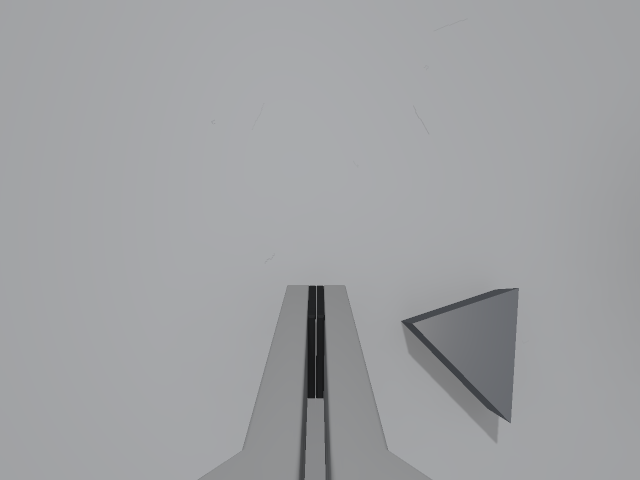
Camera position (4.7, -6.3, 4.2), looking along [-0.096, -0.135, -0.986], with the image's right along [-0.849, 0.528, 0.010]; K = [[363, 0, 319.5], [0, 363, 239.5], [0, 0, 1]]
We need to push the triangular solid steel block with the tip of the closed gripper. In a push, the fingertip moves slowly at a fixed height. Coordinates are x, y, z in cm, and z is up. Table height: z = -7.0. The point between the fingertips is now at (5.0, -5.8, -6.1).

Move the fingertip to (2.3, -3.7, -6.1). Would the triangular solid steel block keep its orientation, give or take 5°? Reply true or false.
false
